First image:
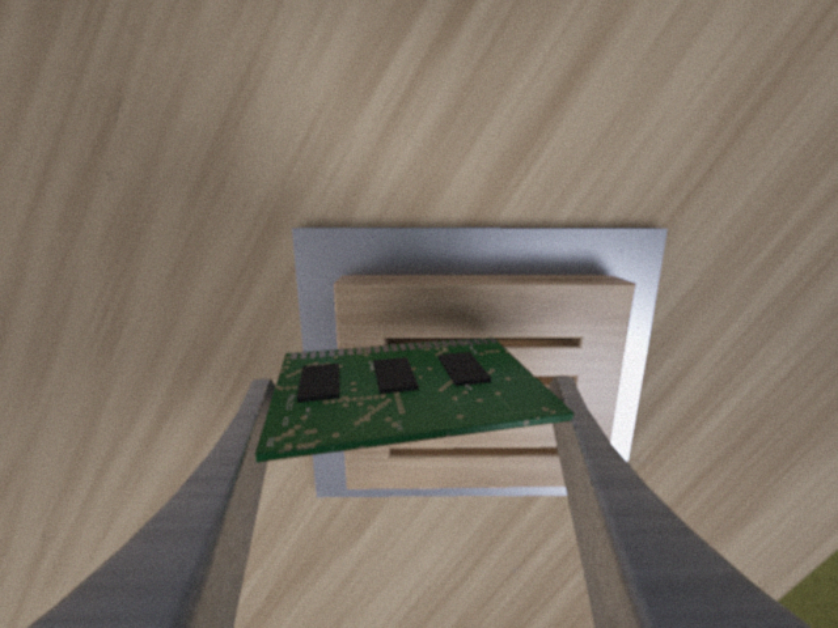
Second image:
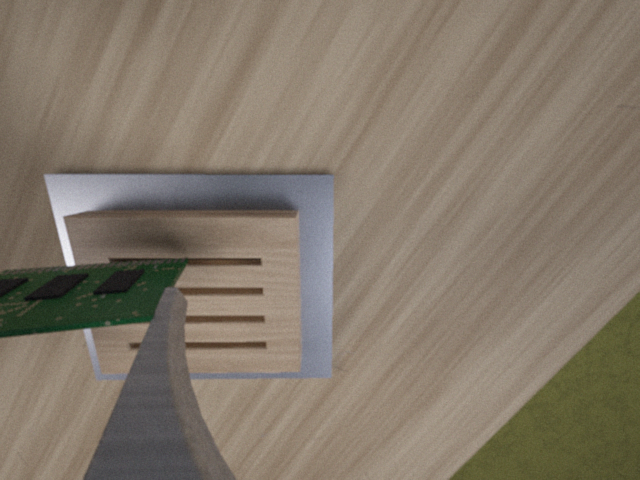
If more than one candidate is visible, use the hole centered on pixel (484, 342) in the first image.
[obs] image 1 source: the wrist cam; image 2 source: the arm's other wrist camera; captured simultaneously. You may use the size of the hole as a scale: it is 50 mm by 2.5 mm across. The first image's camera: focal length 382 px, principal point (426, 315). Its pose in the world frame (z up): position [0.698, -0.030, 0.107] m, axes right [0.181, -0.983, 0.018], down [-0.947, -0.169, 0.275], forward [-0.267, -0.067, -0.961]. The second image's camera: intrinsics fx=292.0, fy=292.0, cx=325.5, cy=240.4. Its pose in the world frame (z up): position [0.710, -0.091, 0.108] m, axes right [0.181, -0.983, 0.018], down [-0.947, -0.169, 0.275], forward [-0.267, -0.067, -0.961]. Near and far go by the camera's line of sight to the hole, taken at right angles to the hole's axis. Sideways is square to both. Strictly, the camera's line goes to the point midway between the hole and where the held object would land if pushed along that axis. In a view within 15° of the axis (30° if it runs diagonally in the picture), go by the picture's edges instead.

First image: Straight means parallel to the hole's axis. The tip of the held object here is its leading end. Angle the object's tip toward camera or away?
away
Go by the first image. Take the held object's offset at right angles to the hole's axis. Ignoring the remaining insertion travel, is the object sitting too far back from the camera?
No.
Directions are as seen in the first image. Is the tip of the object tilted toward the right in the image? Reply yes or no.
no
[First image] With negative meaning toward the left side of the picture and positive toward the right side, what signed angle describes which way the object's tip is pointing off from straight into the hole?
-11°
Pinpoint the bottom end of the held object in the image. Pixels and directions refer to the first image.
(395, 347)
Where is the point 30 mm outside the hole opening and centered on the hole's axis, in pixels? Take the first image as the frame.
(510, 399)
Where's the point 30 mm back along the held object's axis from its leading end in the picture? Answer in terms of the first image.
(421, 417)
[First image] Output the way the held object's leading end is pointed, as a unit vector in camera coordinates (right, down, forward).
[-0.22, -0.31, 0.93]
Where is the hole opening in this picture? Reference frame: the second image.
(186, 261)
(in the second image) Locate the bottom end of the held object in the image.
(103, 265)
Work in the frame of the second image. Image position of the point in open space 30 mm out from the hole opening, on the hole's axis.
(130, 305)
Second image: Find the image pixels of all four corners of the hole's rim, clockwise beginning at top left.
(110, 258), (260, 258), (261, 265), (111, 265)
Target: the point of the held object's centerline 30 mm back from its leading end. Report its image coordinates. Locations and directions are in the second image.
(34, 319)
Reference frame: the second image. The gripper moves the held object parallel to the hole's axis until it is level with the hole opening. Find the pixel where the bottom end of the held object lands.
(118, 257)
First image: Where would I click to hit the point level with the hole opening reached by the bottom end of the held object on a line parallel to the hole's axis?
(397, 337)
